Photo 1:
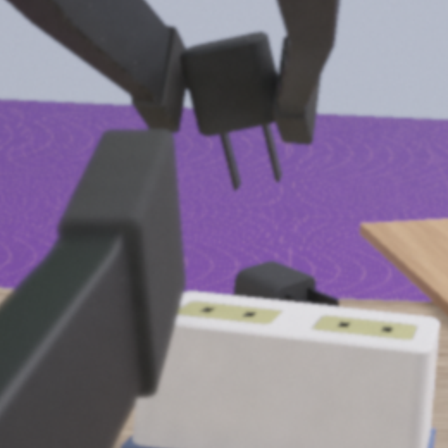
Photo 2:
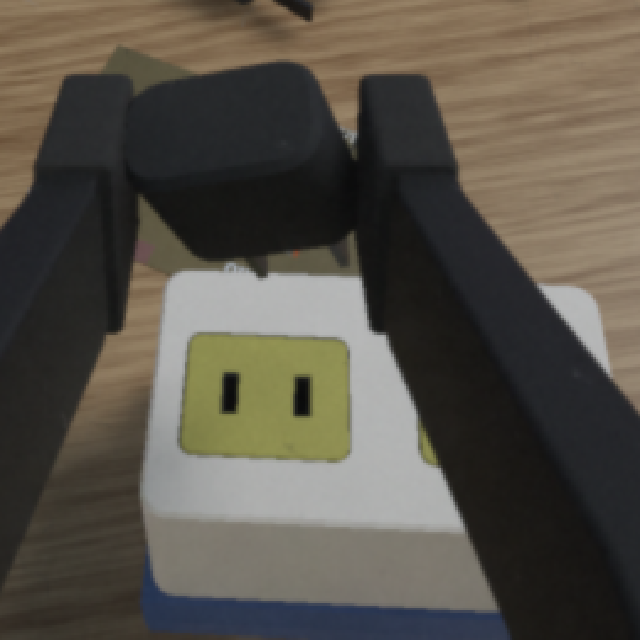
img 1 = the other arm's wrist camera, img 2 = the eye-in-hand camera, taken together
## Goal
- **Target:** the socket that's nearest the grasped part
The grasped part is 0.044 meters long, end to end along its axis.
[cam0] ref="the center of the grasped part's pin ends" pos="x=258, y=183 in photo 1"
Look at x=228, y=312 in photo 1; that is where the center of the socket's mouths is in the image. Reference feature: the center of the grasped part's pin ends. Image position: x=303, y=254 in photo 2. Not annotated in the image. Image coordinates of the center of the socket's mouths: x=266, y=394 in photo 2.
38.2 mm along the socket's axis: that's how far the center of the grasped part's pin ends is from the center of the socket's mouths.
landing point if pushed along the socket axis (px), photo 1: x=247, y=312
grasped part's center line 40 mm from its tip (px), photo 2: x=225, y=134
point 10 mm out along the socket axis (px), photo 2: x=266, y=364
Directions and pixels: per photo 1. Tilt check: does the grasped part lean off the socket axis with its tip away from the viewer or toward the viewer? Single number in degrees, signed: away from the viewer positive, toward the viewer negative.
10
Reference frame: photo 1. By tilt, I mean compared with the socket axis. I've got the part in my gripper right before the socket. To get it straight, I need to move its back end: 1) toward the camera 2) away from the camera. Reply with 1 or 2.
2
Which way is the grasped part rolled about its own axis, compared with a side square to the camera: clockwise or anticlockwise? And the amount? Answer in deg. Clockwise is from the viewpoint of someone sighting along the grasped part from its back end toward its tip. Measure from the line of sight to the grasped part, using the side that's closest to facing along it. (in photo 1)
clockwise, 12 deg
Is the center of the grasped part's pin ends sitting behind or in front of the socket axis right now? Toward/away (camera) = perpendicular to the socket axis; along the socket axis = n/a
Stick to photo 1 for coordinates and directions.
behind
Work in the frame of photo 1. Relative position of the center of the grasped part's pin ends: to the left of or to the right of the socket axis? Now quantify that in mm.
right, 5.6 mm
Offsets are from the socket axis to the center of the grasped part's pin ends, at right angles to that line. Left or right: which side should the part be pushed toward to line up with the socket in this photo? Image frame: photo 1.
left
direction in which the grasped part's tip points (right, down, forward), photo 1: [0.21, 0.96, 0.20]
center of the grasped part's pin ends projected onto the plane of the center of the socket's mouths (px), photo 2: x=295, y=380
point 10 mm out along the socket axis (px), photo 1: x=231, y=278
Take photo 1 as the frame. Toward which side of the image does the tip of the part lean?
Right
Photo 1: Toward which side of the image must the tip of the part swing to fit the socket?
Left
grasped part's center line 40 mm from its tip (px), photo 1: x=226, y=53
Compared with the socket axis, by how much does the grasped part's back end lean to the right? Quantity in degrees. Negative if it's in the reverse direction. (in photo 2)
-16
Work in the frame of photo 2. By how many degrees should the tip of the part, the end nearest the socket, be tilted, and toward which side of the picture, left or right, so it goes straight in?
16° to the left
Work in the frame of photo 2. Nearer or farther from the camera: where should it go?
nearer
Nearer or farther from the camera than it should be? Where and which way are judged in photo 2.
farther
